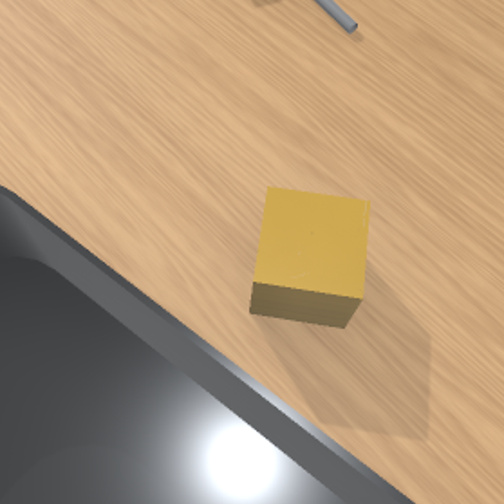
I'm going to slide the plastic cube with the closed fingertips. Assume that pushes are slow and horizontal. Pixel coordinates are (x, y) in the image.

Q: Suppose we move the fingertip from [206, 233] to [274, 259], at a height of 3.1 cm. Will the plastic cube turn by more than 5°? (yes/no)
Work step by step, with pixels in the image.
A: In the image, it goes mostly right.
The center of mass is at [307, 259]. Projected to the push's height, it's at [310, 247].
The push's line passes below the center of mass.
Pushing right, below the center of mass, turns it counterclockwise.
Answer: yes
